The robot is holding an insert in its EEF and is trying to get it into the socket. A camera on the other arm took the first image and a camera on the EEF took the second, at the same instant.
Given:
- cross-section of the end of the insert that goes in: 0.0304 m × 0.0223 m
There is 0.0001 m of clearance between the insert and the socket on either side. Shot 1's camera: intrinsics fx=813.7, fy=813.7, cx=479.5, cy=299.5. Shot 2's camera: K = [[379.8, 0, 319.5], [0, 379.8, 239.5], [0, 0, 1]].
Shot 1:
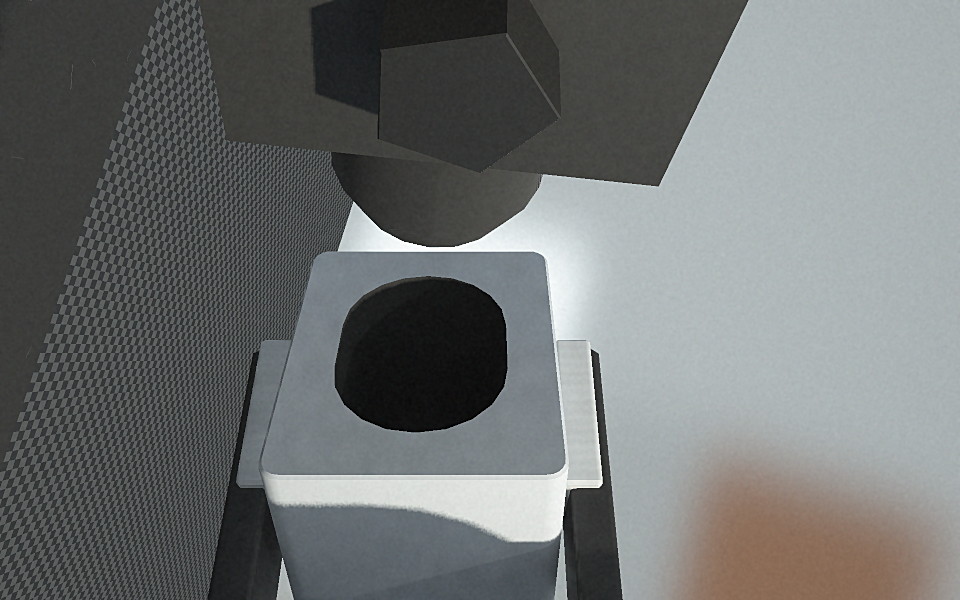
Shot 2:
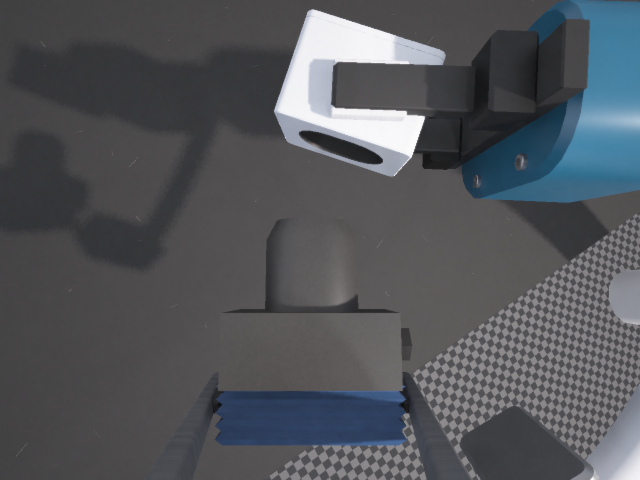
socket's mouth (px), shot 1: (422, 345)
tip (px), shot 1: (436, 161)
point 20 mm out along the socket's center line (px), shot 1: (415, 221)
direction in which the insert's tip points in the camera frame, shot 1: [-0.12, 0.52, 0.84]
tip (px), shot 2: (311, 222)
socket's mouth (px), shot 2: (340, 148)
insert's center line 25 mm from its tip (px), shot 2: (311, 297)
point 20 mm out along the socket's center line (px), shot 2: (322, 203)
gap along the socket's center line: 28 mm
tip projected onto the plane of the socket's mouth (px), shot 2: (338, 145)
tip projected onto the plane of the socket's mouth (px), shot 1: (443, 341)
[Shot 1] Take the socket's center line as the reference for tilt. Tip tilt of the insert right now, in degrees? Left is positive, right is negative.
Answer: +6°
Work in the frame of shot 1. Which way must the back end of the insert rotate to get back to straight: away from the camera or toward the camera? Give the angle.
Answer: Away from the camera, 19°
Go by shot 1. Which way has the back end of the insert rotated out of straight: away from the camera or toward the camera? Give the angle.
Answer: Toward the camera, 19°
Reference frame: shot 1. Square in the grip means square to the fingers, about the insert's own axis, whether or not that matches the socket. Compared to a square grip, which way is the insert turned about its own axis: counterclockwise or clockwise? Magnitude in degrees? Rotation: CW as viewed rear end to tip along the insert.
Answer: 0 degrees
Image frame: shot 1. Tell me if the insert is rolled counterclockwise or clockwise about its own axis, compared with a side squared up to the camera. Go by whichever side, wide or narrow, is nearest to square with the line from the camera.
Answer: counterclockwise
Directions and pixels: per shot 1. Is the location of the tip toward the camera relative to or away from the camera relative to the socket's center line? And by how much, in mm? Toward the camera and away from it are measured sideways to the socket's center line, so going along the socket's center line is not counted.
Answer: 1 mm away
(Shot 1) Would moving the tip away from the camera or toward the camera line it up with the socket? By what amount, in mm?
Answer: 1 mm toward
